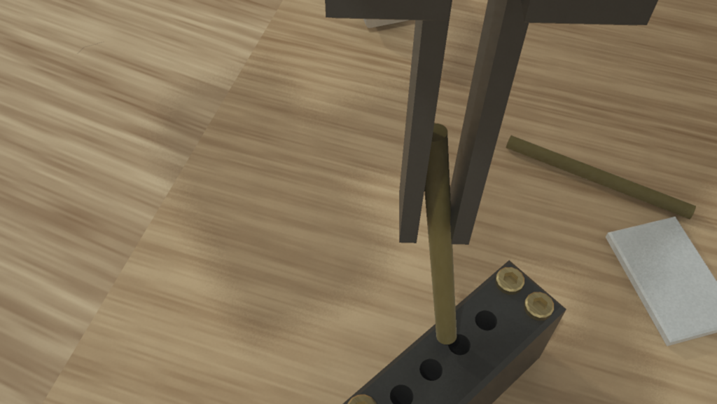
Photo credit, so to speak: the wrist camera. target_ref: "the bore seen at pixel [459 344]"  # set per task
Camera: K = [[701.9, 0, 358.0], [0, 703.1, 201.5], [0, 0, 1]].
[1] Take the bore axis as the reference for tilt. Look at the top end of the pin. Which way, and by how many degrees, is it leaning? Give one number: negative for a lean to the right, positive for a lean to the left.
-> +10°
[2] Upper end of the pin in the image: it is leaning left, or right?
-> left
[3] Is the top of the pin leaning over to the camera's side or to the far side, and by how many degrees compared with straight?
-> To the far side, 5 degrees.
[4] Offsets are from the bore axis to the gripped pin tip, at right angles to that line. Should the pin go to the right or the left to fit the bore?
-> It should go to the right.
